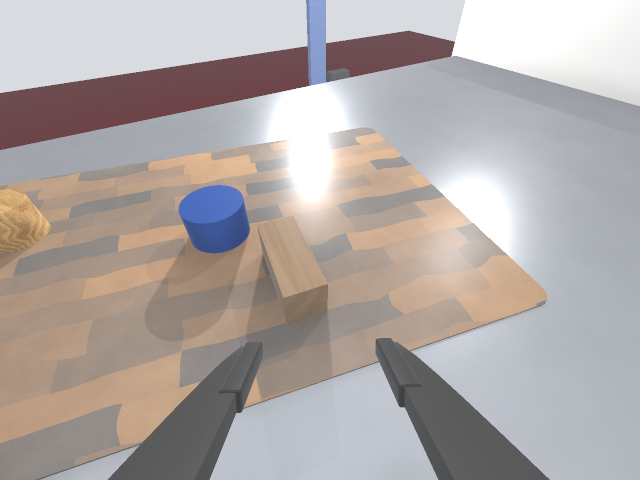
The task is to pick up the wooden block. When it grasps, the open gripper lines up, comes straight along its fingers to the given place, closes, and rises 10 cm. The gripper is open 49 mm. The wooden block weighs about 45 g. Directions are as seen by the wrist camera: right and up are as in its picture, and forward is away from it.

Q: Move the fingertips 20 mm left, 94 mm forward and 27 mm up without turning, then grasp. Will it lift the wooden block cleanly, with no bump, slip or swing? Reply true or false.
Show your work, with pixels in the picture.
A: Open fingertips: (259, 268) and (325, 266)
Their height above the table: 21 mm
Way in: clear.
The fingers overlap it by 21 mm from their tips.
Width at the pads: 37 mm
Once gripped, the pads press on it head-on.
Weight: about 45 g
Center of mass: (290, 266)
The pads can hold that.
Answer: true
